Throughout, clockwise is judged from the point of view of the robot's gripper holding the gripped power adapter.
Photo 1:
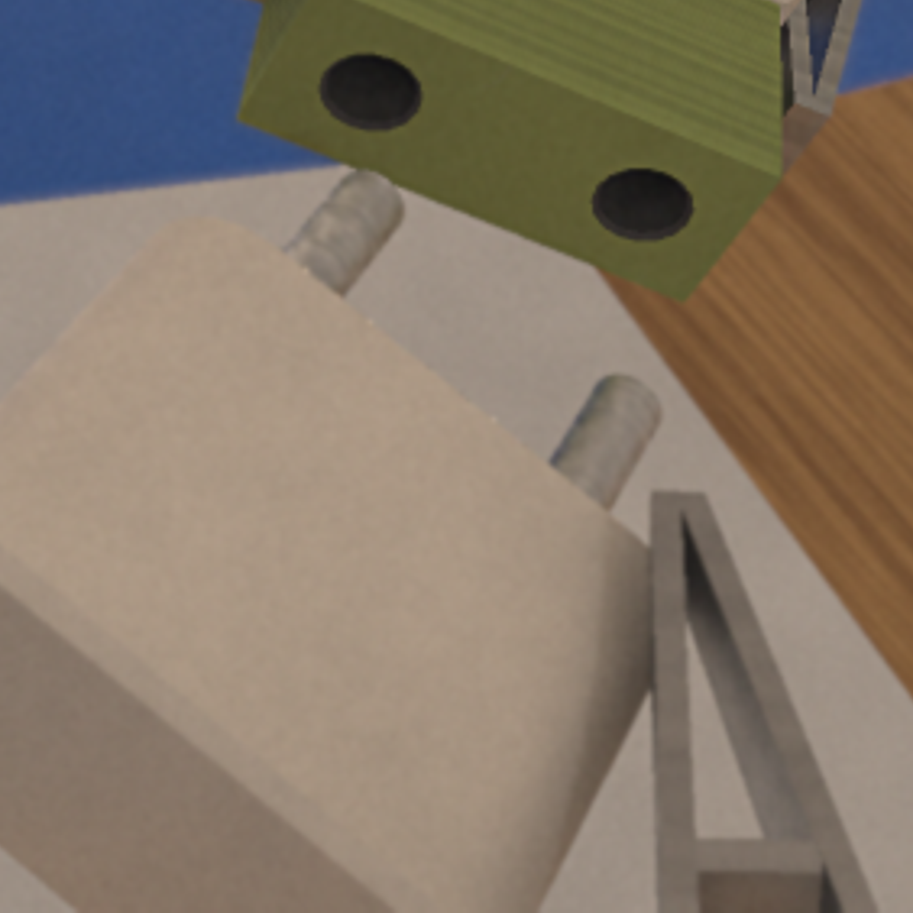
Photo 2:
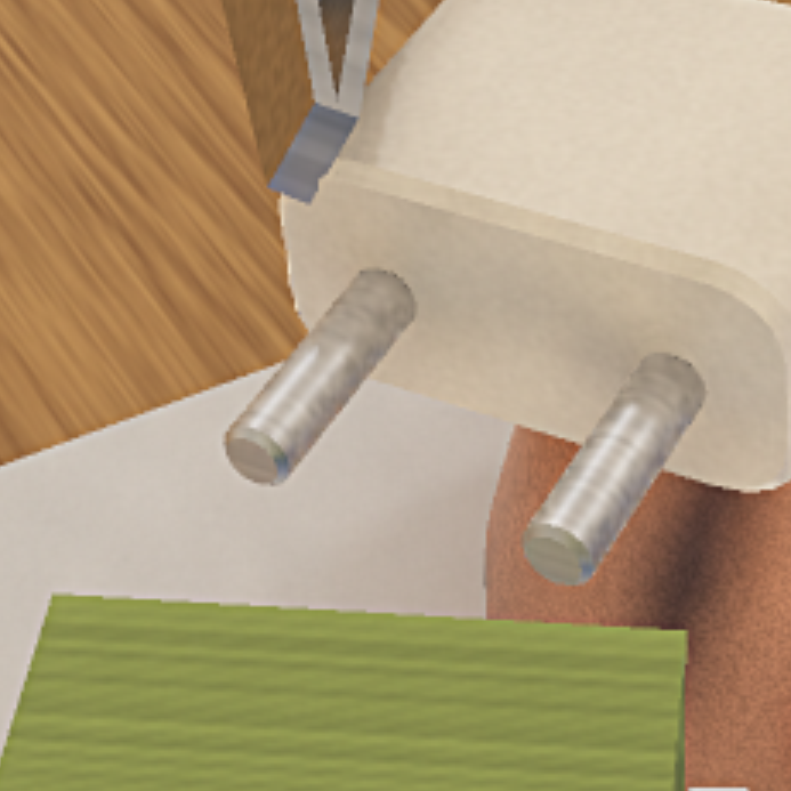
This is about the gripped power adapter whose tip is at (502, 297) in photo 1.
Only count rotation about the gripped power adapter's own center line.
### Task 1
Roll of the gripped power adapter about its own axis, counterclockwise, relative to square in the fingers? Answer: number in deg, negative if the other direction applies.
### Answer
-31
